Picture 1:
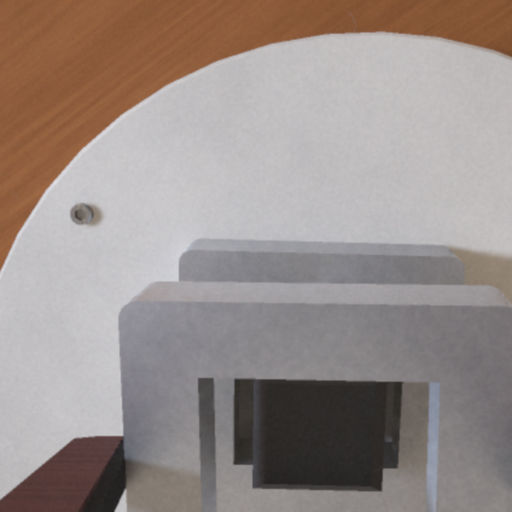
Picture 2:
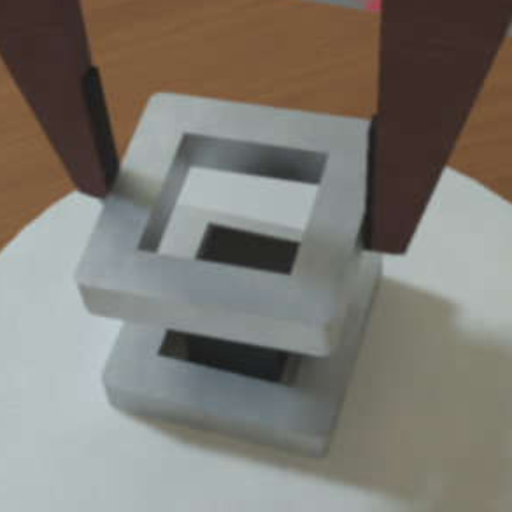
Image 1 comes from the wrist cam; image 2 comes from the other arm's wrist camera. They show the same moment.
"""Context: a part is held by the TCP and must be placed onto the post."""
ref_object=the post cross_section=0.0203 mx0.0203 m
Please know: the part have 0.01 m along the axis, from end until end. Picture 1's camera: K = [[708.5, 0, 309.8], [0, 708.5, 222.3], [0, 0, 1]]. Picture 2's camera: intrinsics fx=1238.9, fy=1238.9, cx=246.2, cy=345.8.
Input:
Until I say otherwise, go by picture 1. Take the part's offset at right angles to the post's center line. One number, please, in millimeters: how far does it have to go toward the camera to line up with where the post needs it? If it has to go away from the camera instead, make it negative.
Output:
-1.7 mm
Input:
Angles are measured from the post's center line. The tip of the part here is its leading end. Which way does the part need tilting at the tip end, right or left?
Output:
Left
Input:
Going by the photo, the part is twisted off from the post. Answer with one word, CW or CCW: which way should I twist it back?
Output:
CW
